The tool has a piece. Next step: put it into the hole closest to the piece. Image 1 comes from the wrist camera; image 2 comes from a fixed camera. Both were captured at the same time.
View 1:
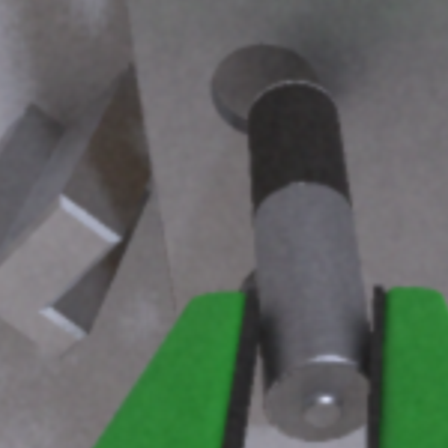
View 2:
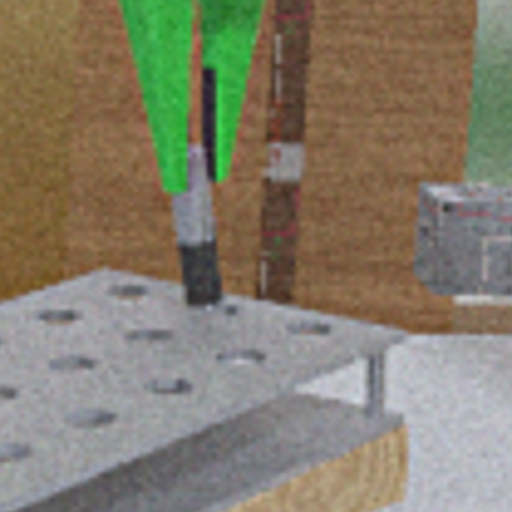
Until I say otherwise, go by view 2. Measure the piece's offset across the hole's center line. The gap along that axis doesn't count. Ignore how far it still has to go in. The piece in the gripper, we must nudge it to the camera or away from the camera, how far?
Away from the camera, 1 mm.

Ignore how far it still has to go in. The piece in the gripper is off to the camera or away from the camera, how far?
To the camera, 1 mm.

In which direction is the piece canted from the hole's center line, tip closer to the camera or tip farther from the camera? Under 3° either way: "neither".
farther

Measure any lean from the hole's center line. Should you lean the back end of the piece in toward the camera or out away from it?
away

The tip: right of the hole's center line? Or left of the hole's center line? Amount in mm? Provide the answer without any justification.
left, 3 mm

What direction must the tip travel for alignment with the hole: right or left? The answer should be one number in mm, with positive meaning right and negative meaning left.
3

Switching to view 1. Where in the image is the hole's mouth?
(265, 92)

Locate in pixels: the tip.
(292, 116)

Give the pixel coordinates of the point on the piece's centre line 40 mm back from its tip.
(319, 370)

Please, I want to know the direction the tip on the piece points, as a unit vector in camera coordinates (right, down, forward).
[-0.14, -0.49, 0.86]

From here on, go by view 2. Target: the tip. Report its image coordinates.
(204, 302)

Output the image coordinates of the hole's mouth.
(217, 309)

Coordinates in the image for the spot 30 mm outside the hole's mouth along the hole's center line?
(217, 204)

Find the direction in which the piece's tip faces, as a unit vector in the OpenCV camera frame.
[0.12, 0.94, 0.33]

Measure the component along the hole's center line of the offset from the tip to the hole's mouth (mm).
2 mm

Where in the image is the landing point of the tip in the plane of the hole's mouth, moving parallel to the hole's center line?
(204, 311)

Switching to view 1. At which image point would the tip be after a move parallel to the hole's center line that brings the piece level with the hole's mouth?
(294, 105)
